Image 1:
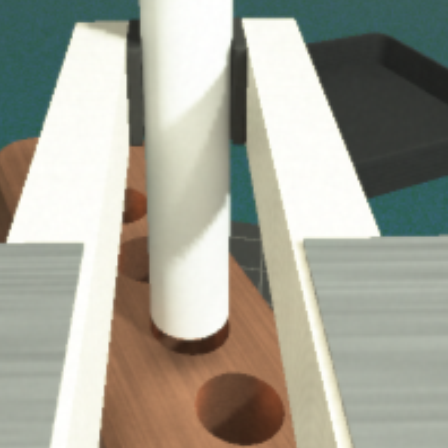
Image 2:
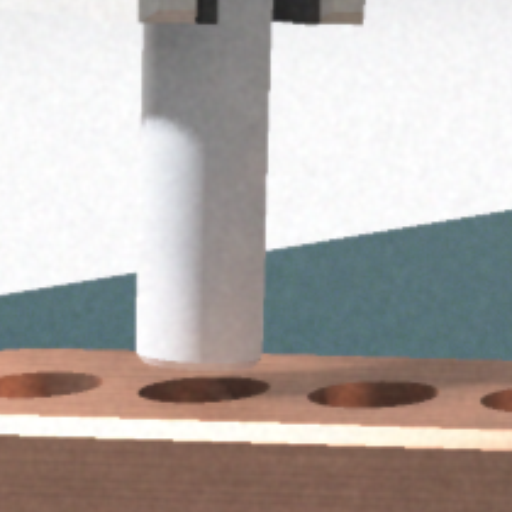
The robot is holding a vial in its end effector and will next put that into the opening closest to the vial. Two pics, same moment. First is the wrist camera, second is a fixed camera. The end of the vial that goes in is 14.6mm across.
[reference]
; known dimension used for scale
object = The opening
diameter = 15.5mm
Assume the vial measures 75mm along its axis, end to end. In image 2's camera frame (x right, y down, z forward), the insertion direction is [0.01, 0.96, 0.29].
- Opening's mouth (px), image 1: [189, 325]
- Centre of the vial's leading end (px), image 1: [189, 315]
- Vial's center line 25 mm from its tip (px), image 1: [188, 204]
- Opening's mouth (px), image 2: [204, 389]
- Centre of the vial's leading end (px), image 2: [199, 361]
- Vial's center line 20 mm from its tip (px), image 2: [203, 191]
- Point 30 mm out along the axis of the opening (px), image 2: [187, 133]
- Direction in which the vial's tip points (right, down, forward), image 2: [-0.07, 0.97, 0.24]
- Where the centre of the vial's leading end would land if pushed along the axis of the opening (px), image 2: [200, 388]
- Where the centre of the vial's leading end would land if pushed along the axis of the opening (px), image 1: [188, 328]
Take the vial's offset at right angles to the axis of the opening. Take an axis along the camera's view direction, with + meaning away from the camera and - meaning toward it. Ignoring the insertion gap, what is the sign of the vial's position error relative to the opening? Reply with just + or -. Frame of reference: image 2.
+
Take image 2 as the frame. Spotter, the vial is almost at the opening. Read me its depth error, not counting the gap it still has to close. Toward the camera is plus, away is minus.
-1 mm
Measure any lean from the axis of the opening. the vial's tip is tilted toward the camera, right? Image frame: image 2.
yes
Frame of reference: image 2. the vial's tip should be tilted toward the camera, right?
no
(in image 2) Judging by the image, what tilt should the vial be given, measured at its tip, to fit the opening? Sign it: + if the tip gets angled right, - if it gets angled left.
5°
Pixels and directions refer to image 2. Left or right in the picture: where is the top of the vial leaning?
Right
